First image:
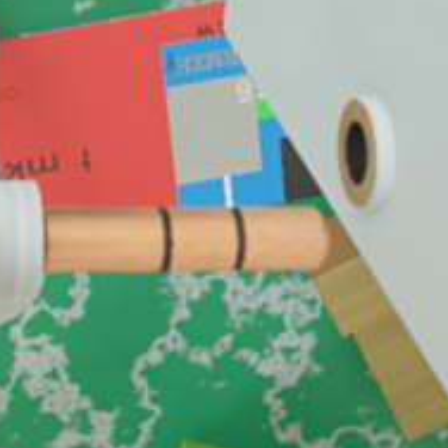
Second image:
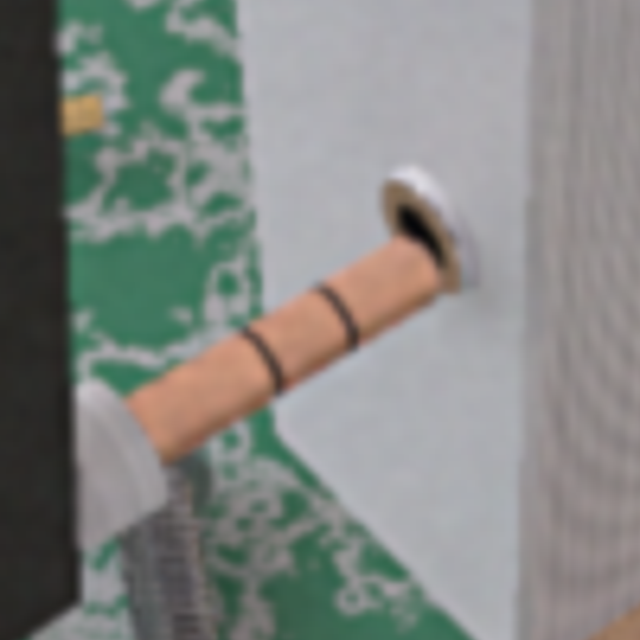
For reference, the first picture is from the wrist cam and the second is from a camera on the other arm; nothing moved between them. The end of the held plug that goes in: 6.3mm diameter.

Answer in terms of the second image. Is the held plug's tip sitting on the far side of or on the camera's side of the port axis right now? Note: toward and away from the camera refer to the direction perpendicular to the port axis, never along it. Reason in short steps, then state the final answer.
The second image: tip at (423, 265), port at (420, 237)
The first image: tip at (321, 238), port at (356, 152)
Let g be the gap along the axis, d the offset away from the second image's camera, and s the offset downward in the second image
s ≈ 2.1 mm
In the second image it looks 1.0 mm out along the axis: 0.92 g + 0.4 d = 1.0
In the first image it looks 8.6 mm across the axis (down is positive): -0.89 d + 0.45 s = 8.6
Solving: g = 4.8 mm, d = -8.6 mm
Final answer: camera's side
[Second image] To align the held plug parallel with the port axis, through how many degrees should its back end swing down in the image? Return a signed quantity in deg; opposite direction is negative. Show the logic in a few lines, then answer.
Tip at (423, 265)
30 mm back along its center line: (126, 443)
If it were straight, that would be at (129, 447)
The difference has a component of 5.3 px up in the image
At about 12.49 px/mm, that's 5.3 / 12.49 = 0.4 mm
Its back end leans asin(0.4 / 30) = 1° that way, so its tip points down in the image
Final answer: 1
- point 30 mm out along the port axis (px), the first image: (77, 154)
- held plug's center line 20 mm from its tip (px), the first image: (131, 239)
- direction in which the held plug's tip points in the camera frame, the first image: [0.99, 0.02, 0.14]
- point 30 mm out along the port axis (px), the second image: (138, 411)
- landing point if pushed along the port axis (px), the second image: (468, 237)
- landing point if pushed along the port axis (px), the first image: (367, 237)
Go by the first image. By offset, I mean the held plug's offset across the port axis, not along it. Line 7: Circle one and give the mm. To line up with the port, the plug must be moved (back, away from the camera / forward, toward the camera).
Back, away from the camera, 1.7 mm
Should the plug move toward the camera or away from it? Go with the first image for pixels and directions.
away
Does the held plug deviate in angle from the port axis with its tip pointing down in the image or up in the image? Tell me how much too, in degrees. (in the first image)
0°
